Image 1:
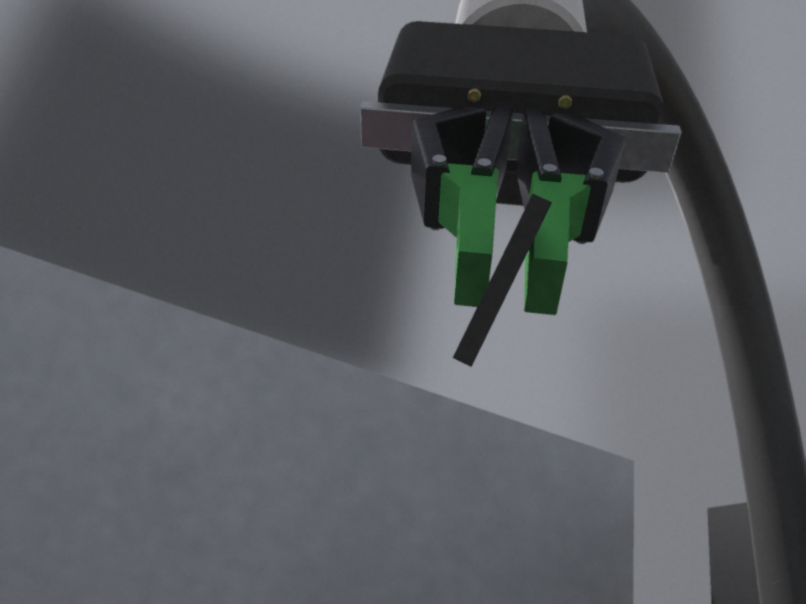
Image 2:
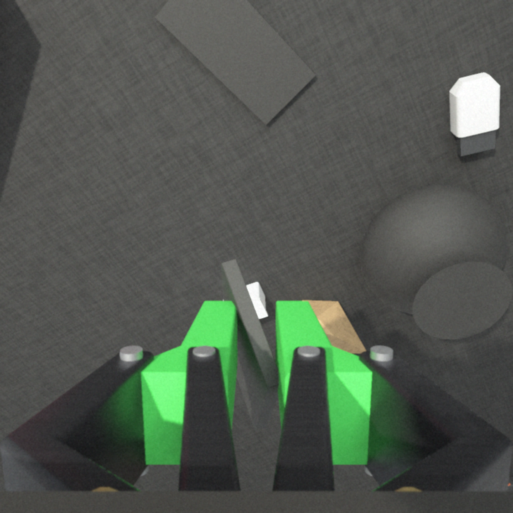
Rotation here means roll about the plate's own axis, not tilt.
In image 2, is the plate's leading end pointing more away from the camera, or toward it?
Away

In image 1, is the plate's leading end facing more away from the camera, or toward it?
Toward

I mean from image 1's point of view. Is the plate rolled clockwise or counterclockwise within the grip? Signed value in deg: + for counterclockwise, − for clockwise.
-20
